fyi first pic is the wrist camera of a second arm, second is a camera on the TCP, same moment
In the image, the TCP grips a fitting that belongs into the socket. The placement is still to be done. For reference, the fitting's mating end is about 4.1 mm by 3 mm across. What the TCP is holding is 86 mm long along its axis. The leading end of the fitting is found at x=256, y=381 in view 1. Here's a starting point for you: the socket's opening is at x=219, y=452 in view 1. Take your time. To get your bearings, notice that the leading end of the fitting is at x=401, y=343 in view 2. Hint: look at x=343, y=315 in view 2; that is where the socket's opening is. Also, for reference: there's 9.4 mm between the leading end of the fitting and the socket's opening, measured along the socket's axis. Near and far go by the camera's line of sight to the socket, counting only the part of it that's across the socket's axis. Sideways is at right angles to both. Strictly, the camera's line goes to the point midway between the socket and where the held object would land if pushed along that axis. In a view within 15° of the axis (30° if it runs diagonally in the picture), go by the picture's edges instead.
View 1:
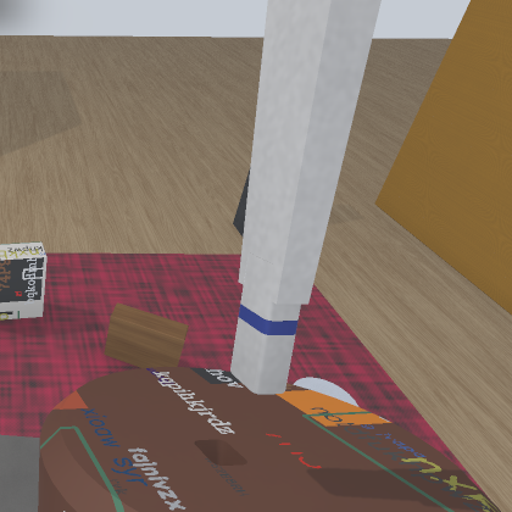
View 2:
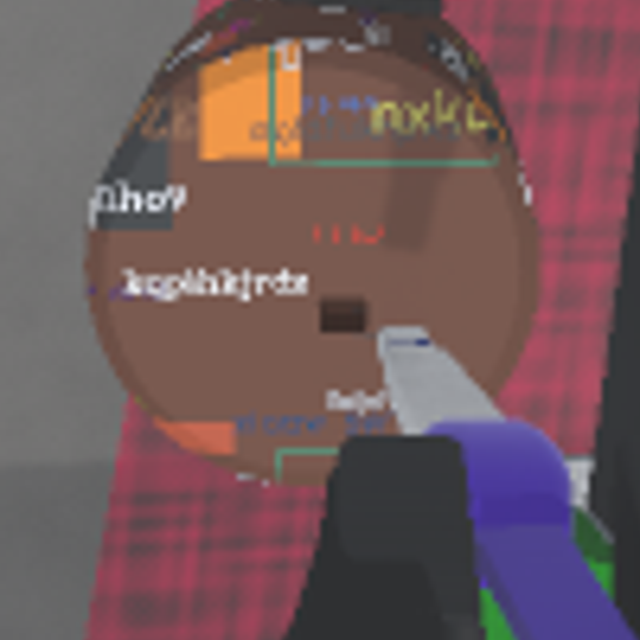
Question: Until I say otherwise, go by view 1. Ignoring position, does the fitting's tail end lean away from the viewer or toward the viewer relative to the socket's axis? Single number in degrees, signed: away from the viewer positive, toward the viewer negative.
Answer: -6

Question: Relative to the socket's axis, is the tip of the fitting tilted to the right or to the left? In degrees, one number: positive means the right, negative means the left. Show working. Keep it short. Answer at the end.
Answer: Tip at x=256, y=381
20 mm back along its center line: x=294, y=153
If it were straight, that would be at x=271, y=152
The difference has a component of 22.1 px to the right
At about 14.05 px/mm, that's 22.1 / 14.05 = 1.6 mm
Its tail end leans asin(1.6 / 20) = 5° that way, so its tip points to the left
=> -5

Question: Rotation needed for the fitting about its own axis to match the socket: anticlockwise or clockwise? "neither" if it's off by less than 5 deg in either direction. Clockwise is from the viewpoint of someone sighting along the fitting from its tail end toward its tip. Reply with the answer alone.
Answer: neither

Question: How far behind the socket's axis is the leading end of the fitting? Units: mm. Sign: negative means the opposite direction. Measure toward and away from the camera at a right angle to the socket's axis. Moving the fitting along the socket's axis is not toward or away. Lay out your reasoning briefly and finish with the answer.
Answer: View 1: tip at x=256, y=381, socket at x=219, y=452
View 2: tip at x=401, y=343, socket at x=343, y=315
Let g be the gap along the axis, d the offset away from view 1's camera, and s the offset to the right in view 1
s ≈ 2.7 mm
In view 1 it looks 6.3 mm out along the axis: 0.89 g + 0.46 d - 0.01 s = 6.3
In view 2 it looks 5.2 mm across the axis (right is positive): -0.86 d + 0.52 s = 5.2
Solving: g = 9.4 mm, d = -4.4 mm
=> -4.4

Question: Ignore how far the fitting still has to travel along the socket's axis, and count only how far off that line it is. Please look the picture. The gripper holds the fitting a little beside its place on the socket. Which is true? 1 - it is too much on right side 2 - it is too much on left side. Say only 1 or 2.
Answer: 1

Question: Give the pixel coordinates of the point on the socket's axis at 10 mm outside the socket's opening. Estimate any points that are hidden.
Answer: x=225, y=354

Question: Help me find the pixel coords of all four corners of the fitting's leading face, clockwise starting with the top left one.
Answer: x=227, y=370, x=258, y=369, x=287, y=394, x=254, y=395

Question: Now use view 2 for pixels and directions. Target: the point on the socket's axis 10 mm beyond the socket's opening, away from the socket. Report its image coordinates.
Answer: x=342, y=342

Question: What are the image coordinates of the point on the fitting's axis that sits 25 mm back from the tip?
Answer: x=444, y=417

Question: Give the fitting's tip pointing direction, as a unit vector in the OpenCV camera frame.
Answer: [-0.13, -0.21, 0.97]

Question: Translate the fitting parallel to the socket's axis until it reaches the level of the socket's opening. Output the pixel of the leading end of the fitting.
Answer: x=400, y=317

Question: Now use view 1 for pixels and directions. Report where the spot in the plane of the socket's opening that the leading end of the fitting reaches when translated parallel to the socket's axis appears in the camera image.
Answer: x=249, y=483
